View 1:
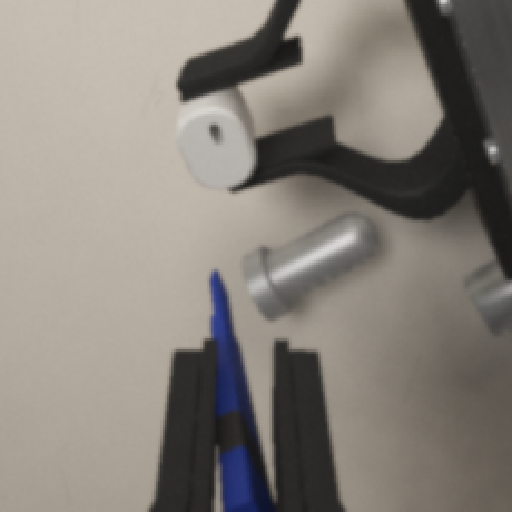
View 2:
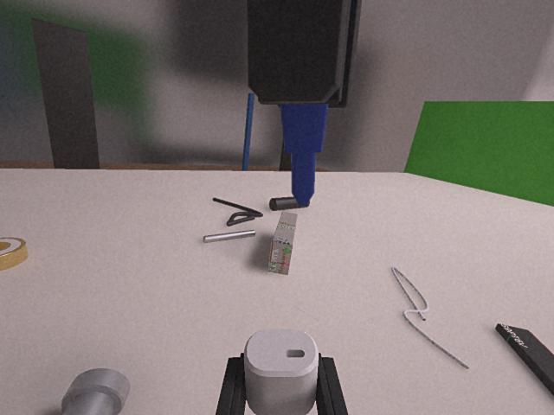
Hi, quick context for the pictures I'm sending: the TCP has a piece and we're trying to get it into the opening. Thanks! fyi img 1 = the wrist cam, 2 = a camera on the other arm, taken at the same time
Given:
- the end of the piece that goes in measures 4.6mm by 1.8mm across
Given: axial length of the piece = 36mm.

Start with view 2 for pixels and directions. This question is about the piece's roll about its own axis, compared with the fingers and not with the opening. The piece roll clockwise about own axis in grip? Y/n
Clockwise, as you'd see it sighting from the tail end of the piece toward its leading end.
No

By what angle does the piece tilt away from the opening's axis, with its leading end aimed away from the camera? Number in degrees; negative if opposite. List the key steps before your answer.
Leading end at (302,204)
10 mm back along its center line: (303,156)
If it were straight, that would be at (304,155)
The difference has a component of 0.8 px toward the camera
At about 0.61 px/mm, that's 0.8 / 0.61 = 1.3 mm
Its tail end leans asin(1.3 / 10) = 7° that way, so its leading end points away from the camera
Final answer: 7

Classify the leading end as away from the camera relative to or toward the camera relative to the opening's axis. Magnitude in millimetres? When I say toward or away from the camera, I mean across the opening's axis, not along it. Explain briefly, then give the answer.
View 2: leading end at (302,204), opening at (294,353)
View 1: leading end at (216,273), opening at (216,134)
Let g be the gap along the axis, d the offset away from view 2's camera, and s the offset to the right in view 2
s ≈ 0.7 mm
In view 2 it looks 26.5 mm out along the axis: 0.65 g + 0.76 d - 0.01 s = 26.5
In view 1 it looks 1.1 mm across the axis (right is positive): -0.94 d - 0.33 s = 1.1
Solving: g = 42.4 mm, d = -1.4 mm
Final answer: 1.4 mm toward

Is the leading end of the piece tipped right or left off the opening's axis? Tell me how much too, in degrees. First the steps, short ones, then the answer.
Leading end at (302,204)
10 mm back along its center line: (303,156)
If it were straight, that would be at (304,155)
The difference has a component of 1.2 px left
At about 5.27 px/mm, that's 1.2 / 5.27 = 0.2 mm
Its tail end leans asin(0.2 / 10) = 1° that way, so its leading end points right
Final answer: 1° right
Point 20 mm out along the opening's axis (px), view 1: (213,190)
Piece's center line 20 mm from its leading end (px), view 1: (234,393)
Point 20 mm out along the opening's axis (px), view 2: (296,290)
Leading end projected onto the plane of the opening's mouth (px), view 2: (297,358)
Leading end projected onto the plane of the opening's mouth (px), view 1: (222,129)

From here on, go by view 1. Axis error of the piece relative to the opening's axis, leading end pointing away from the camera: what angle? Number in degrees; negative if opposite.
1
